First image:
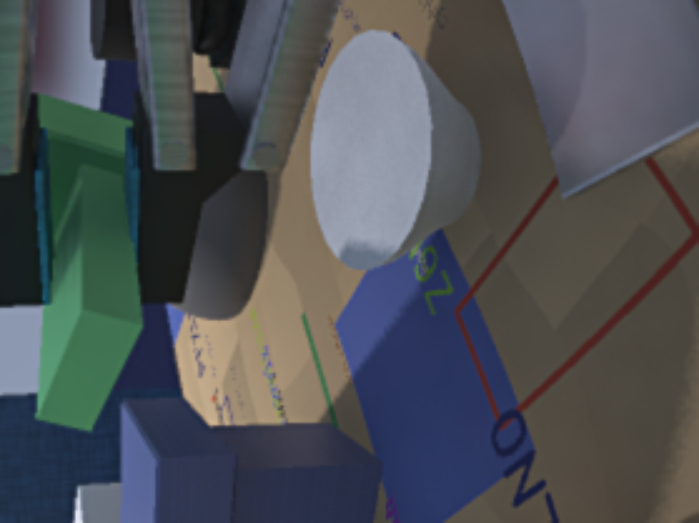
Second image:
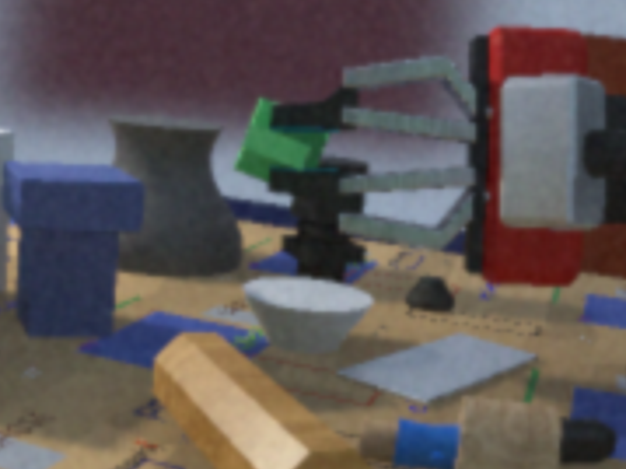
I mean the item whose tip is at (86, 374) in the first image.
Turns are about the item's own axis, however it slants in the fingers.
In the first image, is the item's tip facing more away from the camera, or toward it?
Toward

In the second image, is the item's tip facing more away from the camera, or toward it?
Toward

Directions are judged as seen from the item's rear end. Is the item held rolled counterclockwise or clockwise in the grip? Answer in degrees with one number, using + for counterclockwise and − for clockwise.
20
